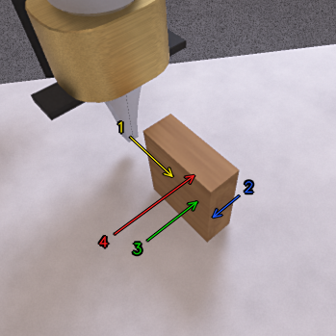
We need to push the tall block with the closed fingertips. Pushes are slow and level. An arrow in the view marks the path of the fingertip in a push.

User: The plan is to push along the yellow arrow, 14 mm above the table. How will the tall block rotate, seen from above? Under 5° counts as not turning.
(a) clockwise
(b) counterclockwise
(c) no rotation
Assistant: c
